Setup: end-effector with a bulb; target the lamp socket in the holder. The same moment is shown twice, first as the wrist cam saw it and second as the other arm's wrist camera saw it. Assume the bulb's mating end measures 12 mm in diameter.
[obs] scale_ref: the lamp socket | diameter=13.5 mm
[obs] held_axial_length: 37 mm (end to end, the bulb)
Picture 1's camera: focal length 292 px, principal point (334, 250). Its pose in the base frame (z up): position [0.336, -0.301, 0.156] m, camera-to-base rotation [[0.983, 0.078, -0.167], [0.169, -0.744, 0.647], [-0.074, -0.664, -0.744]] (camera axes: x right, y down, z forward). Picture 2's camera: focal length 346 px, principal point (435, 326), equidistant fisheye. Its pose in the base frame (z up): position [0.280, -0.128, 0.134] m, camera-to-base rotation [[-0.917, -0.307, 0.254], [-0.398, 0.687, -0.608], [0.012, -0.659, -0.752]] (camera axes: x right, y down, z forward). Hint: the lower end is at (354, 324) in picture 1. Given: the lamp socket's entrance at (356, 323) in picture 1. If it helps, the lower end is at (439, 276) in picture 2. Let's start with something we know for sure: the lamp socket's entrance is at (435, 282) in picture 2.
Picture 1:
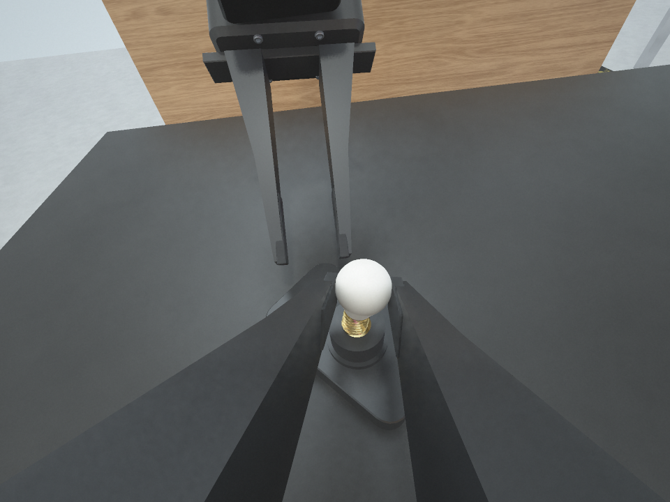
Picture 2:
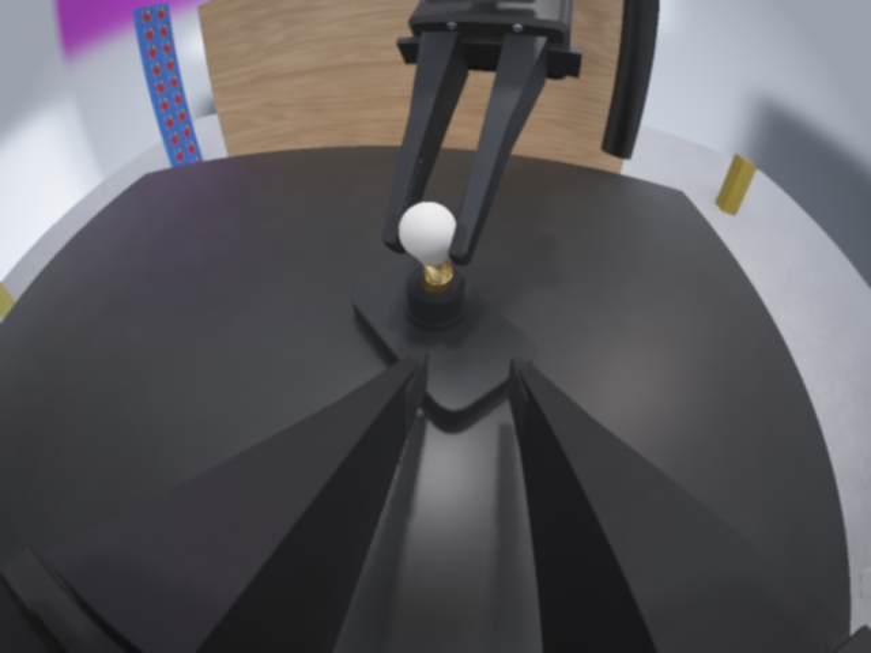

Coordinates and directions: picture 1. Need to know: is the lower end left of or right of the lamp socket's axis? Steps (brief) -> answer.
Lower end at (354, 324), lamp socket at (356, 323)
Gap along the axis ≈ 2.5 mm
Pushed straight in, it lands at (354, 327)
Its miss has a component of 2.5 px left
Scale that way ≈ 2.14 px/mm
Offset = 2.5 / 2.14 = 1.2 mm
=> Left
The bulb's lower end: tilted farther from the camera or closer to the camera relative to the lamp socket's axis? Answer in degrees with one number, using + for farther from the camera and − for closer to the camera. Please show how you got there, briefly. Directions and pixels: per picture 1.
Lower end at (354, 324)
30 mm back along its center line: (364, 280)
If it were straight, that would be at (352, 287)
The difference has a component of 7.6 px farther from the camera
At about 2.12 px/mm, that's 7.6 / 2.12 = 3.6 mm
Its tail end leans asin(3.6 / 30) = 7° that way, so its lower end points closer to the camera
=> -7
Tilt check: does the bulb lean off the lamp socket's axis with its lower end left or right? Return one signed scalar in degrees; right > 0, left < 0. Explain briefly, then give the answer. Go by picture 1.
Lower end at (354, 324)
30 mm back along its center line: (364, 280)
If it were straight, that would be at (352, 287)
The difference has a component of 13.1 px right
At about 2.59 px/mm, that's 13.1 / 2.59 = 5.1 mm
Its tail end leans asin(5.1 / 30) = 10° that way, so its lower end points left
=> -10
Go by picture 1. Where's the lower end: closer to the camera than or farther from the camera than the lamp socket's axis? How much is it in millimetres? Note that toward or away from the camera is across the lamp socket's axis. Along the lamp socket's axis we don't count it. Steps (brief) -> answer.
Picture 1: lower end at (354, 324), lamp socket at (356, 323)
Picture 2: lower end at (439, 276), lamp socket at (435, 282)
Let g be the gap along the axis, d the offset away from picture 1's camera, and s the offset to the right in picture 1
s ≈ -1.2 mm
In picture 1 it looks -0.4 mm out along the axis: 0.46 g + 0.89 d + 0.01 s = -0.4
In picture 2 it looks 2.8 mm out along the axis: 0.75 g - 0.64 d + 0.15 s = 2.8
Solving: g = 2.5 mm, d = -1.7 mm
=> Closer, 1.7 mm
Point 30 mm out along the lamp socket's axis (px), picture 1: (355, 287)
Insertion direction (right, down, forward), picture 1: [0.07, 0.66, 0.74]
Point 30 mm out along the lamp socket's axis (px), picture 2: (436, 225)
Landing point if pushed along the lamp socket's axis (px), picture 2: (439, 280)
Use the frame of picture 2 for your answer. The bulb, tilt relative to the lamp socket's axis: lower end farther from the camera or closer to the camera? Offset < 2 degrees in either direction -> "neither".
Farther
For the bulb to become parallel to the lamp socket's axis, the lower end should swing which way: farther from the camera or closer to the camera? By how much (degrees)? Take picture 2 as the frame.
Closer, 5 degrees
